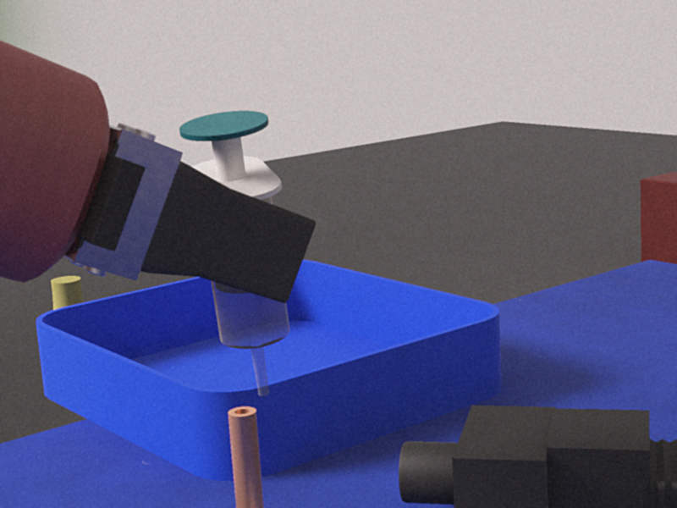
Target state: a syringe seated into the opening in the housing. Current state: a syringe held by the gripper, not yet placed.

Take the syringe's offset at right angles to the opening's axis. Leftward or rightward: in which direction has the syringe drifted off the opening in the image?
Rightward

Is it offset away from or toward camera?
Toward

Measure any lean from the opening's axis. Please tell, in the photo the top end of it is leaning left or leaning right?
left

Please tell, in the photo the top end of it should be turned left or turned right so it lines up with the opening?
right

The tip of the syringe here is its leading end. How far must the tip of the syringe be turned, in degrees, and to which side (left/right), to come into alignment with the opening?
4 degrees, left

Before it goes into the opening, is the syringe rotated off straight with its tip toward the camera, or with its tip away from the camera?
It's rotated with its tip away from the camera.
